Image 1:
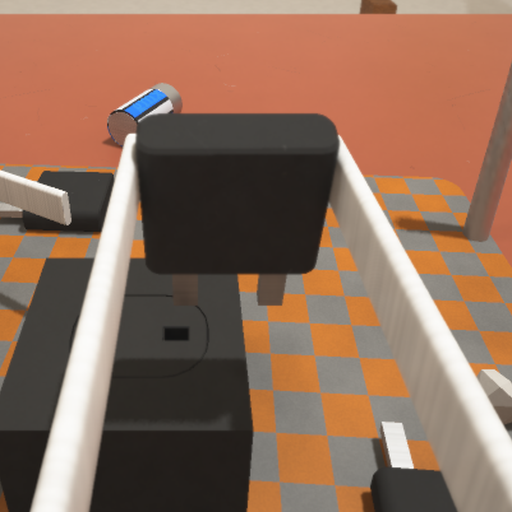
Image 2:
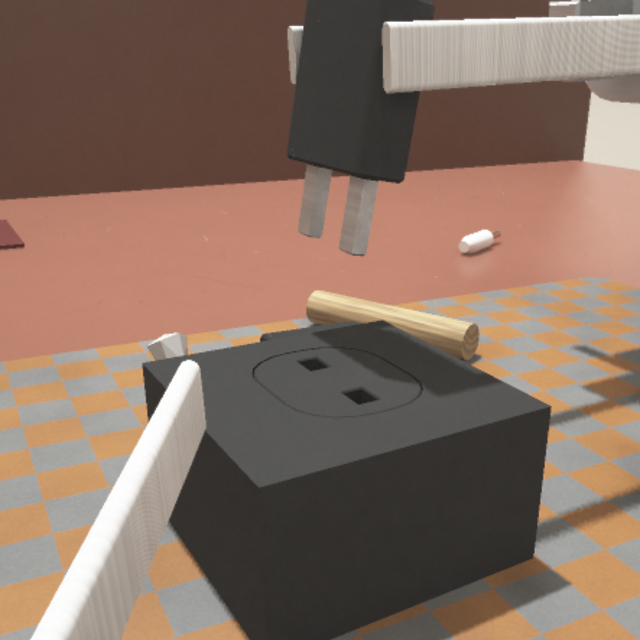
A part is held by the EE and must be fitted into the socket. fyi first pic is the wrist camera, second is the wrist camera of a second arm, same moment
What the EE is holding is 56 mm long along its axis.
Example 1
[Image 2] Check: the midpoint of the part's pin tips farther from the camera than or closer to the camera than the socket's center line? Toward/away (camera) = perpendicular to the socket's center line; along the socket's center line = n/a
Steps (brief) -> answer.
Image 2: tip at (329, 244), socket at (335, 378)
Image 1: tip at (227, 300), socket at (139, 333)
Let g be the gap along the axis, d the offset away from image 2's camera, and s the offset to the right in image 2
s ≈ -1.3 mm
In image 2 it looks 33.8 mm out along the axis: 0.92 g + 0.38 d = 33.8
In image 1 it looks 23.4 mm across the axis (right is positive): 0.81 d - 0.59 s = 23.4
Solving: g = 25.2 mm, d = 27.9 mm
Final answer: Farther

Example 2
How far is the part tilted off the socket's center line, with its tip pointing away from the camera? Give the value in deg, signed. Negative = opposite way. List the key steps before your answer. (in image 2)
If it were straight, the part would be seen about 77° from end-on
It's seen about 82° from end-on
Its rear end leans 82 - 77 = 5° farther from the camera, so its tip points closer to the camera
Final answer: -5

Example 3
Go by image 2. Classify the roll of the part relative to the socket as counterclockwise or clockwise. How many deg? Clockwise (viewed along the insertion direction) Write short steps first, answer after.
Across its tip, its midline runs from (322, 243) to (336, 244)
Matched to the socket, that would run from (322, 243) to (336, 244)
So it's rolled about 0°
Final answer: 0 degrees

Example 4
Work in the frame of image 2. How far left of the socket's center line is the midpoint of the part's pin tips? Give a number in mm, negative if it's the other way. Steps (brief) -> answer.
Tip at (329, 244), socket at (335, 378)
Gap along the axis ≈ 25.0 mm
Pushed straight in, it lands at (330, 338)
Its miss has a component of 5.4 px left
Scale that way ≈ 4.05 px/mm
Offset = 5.4 / 4.05 = 1.3 mm
Final answer: 1.3
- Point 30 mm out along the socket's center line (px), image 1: (135, 255)
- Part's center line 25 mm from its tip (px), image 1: (231, 235)
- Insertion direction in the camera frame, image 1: [0.00, 0.87, 0.49]
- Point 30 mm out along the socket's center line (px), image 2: (335, 250)
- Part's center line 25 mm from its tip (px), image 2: (345, 141)
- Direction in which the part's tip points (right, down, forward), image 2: [-0.17, 0.94, 0.30]
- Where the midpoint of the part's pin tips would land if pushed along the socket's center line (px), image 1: (224, 366)

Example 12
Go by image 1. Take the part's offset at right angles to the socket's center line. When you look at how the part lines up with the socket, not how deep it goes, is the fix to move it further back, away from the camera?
Yes

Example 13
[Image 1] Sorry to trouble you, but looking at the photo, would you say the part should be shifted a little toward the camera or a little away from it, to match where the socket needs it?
away
